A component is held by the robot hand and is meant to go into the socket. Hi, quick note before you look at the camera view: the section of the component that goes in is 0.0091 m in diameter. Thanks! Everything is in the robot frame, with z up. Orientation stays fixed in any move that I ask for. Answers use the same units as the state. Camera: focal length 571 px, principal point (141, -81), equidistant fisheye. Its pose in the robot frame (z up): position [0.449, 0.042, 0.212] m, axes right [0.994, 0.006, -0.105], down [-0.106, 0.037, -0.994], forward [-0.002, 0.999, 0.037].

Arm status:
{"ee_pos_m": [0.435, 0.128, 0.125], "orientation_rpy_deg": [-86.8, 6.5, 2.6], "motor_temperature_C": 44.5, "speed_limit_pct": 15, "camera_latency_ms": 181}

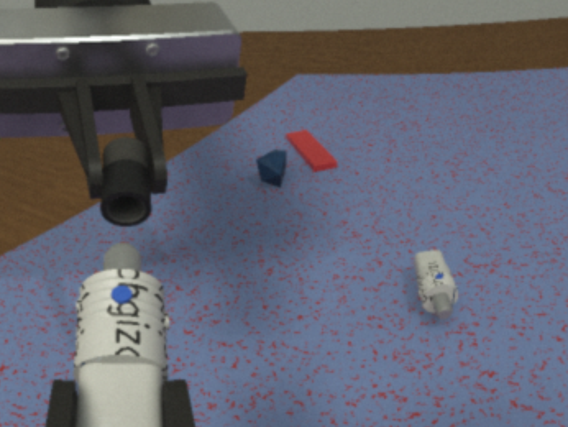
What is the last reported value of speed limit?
15%
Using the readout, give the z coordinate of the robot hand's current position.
0.125
